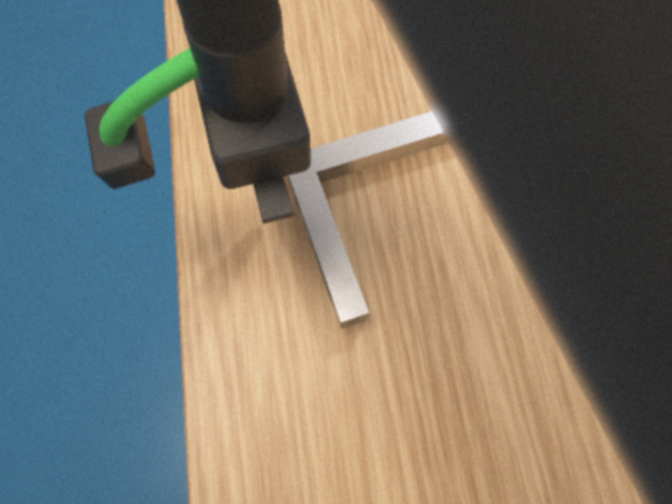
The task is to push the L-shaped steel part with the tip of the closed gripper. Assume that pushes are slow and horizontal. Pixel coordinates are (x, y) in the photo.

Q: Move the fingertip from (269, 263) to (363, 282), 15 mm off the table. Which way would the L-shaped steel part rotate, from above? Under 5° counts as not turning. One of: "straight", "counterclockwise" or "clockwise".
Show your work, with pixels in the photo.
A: In the photo, it goes mostly right.
The center of mass is at (362, 185).
The push's line passes below the center of mass.
Pushing right, below the center of mass, turns it counterclockwise.
Answer: counterclockwise
